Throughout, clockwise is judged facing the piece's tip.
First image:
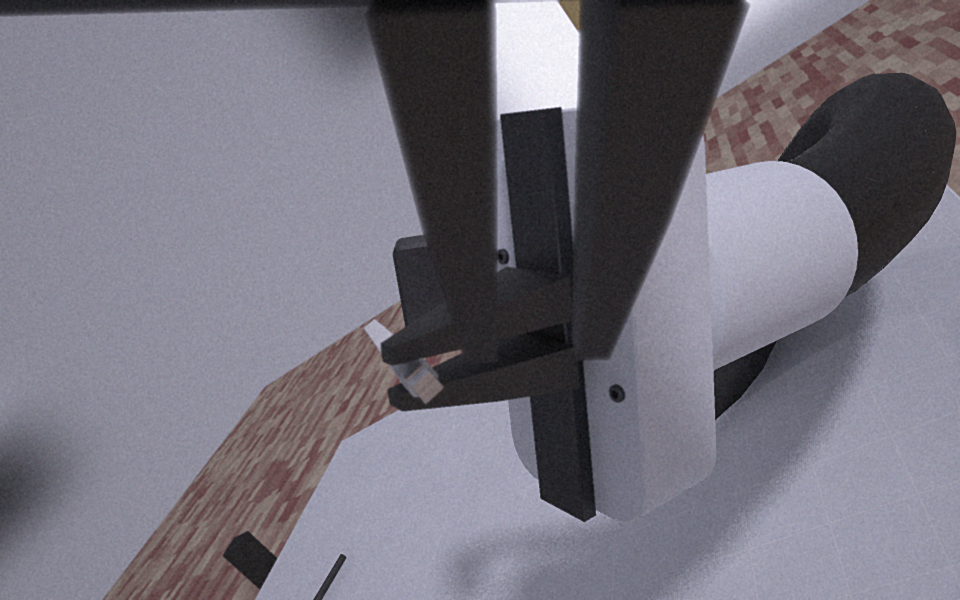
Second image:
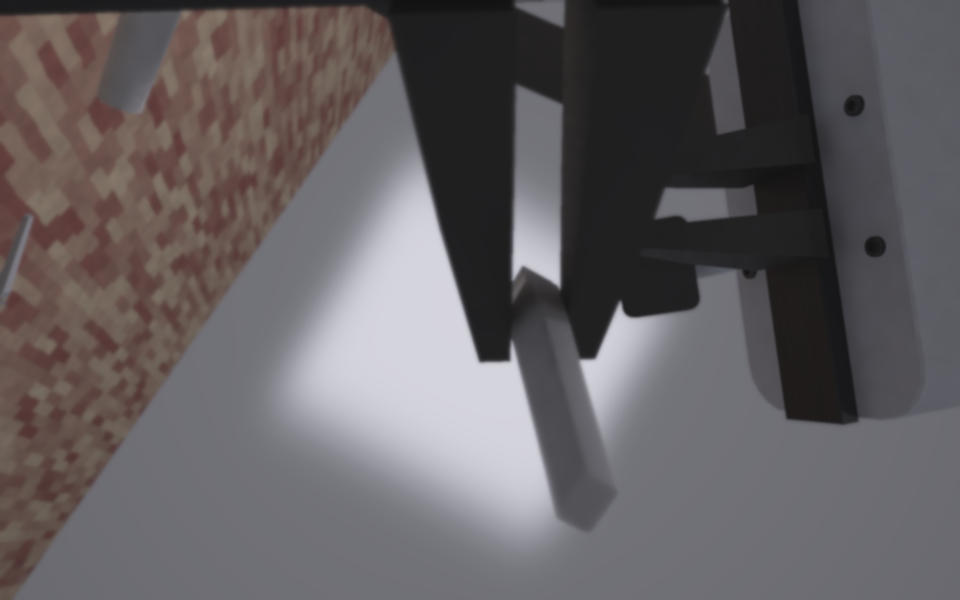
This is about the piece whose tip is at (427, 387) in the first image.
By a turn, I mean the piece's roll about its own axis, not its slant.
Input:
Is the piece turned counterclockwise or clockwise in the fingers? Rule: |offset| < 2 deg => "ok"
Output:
Counterclockwise
